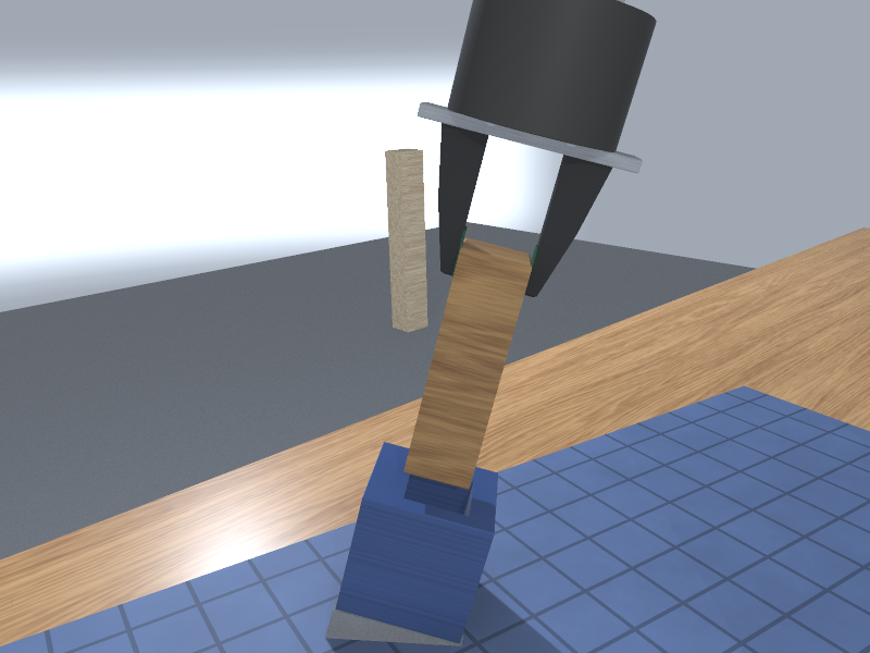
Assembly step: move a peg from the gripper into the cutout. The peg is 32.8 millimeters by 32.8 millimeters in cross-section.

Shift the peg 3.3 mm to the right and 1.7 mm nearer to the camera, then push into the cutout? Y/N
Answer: No. Swing the peg's tail end 2.9 degrees nearer to the camera, pivoting on its leading end. Then make that move, and slide it straight in.

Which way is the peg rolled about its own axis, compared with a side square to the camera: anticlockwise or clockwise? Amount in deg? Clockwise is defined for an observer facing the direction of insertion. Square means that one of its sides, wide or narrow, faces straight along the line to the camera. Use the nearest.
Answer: anticlockwise, 1.4 degrees
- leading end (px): [439, 467]
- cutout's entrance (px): [439, 489]
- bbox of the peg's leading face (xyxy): [405, 446, 470, 489]
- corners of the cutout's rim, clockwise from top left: [412, 464], [473, 481], [469, 516], [402, 498]
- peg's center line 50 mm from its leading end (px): [463, 376]
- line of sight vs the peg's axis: 63.6 degrees
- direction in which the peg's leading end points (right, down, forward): [-0.23, 0.93, 0.28]
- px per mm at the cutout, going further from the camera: 1.0
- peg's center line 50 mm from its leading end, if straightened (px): [463, 378]
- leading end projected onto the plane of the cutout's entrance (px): [433, 486]
